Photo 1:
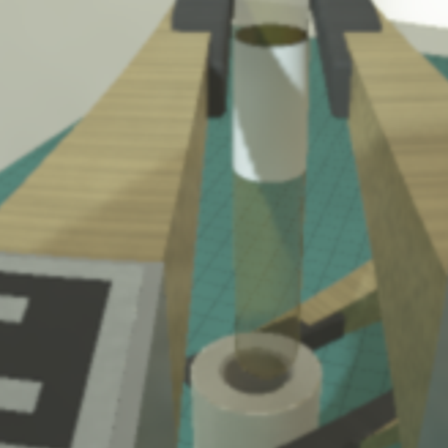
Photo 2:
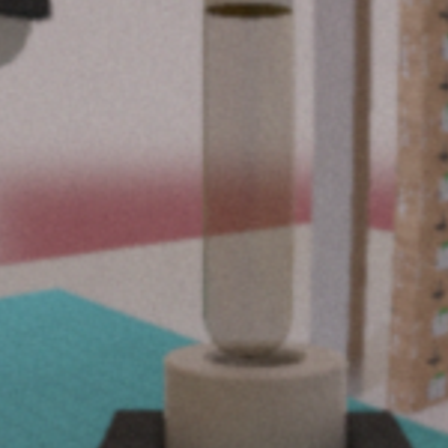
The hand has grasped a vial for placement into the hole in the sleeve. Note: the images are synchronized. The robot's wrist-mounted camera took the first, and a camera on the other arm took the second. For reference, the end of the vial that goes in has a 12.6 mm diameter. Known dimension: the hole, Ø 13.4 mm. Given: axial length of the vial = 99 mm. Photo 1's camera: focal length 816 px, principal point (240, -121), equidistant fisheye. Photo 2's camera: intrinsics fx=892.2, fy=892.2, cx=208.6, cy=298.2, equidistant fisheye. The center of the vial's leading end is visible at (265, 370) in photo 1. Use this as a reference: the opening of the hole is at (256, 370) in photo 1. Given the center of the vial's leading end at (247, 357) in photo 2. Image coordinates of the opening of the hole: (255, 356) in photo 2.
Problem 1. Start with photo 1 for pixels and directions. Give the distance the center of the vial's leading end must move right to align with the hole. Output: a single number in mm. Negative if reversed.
-1.9

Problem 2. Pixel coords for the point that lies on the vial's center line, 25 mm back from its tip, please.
(268, 274)

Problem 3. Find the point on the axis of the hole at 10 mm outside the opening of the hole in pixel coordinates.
(256, 334)

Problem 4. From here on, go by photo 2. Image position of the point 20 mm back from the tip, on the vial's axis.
(248, 216)

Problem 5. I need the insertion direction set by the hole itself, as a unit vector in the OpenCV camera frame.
[0.00, 0.99, 0.14]

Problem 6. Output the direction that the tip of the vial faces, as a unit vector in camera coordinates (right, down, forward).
[0.00, 0.99, 0.14]

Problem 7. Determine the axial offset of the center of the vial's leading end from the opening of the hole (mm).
0.2

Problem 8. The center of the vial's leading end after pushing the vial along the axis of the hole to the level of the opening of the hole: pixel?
(247, 358)

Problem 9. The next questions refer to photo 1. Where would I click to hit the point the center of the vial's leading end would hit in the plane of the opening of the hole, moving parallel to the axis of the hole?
(265, 370)

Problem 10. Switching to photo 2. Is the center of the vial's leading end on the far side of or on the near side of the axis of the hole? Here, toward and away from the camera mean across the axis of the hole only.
near side
